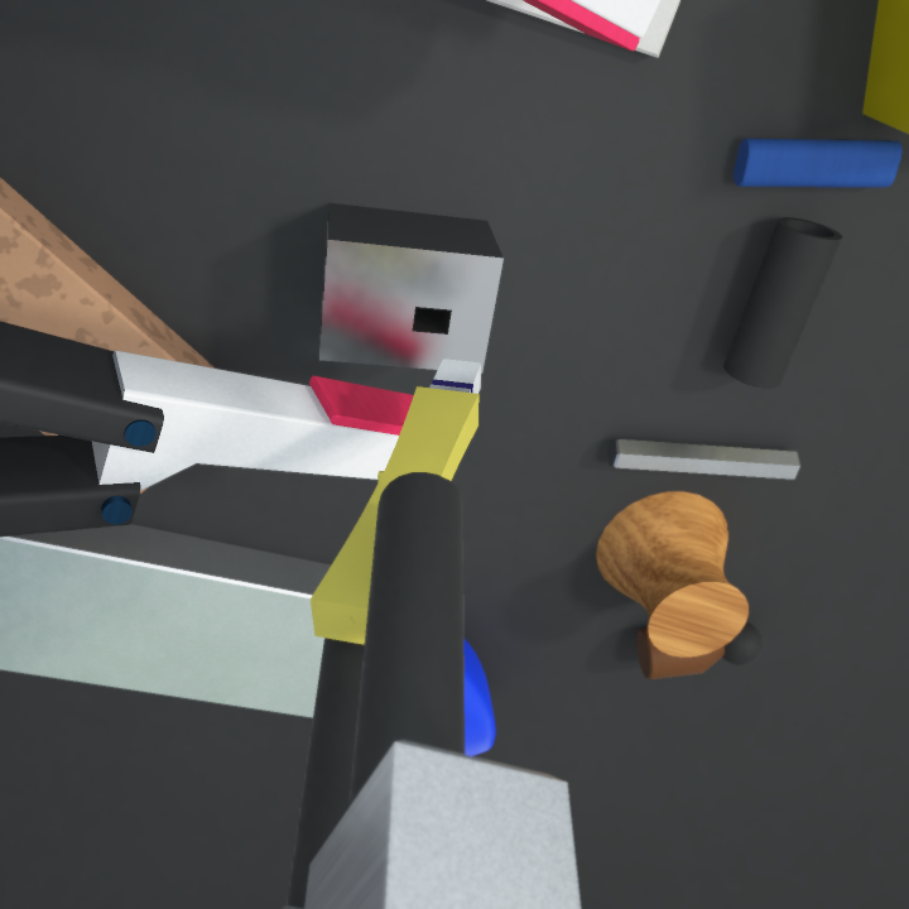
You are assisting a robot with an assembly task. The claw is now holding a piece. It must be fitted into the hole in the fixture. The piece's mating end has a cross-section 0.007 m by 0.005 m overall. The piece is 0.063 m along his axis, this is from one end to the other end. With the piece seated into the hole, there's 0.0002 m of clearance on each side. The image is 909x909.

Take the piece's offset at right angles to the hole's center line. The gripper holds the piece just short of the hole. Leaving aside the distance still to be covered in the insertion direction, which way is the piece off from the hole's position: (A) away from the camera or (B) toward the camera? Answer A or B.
A

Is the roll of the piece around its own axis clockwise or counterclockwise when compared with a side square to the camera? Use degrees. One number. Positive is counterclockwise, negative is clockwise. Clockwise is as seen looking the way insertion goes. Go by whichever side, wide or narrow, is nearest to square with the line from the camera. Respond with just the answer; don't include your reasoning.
+20

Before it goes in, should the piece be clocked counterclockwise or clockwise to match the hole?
clockwise

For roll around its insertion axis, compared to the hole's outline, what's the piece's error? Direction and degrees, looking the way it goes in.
Counterclockwise 8°

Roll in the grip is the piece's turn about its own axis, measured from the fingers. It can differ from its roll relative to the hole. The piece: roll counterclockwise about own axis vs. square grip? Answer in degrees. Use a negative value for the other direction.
+24

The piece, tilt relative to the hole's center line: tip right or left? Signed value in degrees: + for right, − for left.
+19
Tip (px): (462, 372)
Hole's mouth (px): (431, 320)
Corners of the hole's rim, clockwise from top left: (415, 306), (451, 310), (448, 334), (412, 331)
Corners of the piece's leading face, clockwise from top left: (443, 358), (481, 362), (481, 386), (443, 382)
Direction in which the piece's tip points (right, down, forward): [0.22, -0.56, 0.80]
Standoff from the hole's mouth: 21.0 mm
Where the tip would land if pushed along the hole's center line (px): (450, 323)
